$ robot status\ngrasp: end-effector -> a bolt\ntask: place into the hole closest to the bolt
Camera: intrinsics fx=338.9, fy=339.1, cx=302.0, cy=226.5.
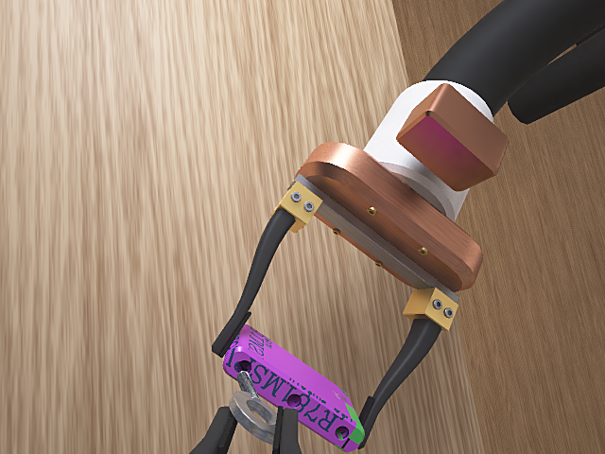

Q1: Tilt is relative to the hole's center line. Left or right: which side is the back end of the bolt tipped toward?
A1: Right
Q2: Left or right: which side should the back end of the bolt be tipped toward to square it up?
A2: Left
